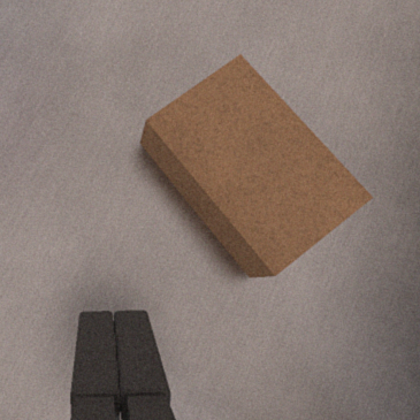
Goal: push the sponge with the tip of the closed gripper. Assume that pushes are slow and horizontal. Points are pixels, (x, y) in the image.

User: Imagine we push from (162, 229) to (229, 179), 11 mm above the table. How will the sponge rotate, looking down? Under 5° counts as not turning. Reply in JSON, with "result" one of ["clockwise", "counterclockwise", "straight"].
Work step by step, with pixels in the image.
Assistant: In the image, it goes mostly right.
The center of mass is at (245, 167).
The push's line passes through the center of mass.
Pushing right, through the center of mass, slides it with almost no turn.
Answer: {"result": "straight"}
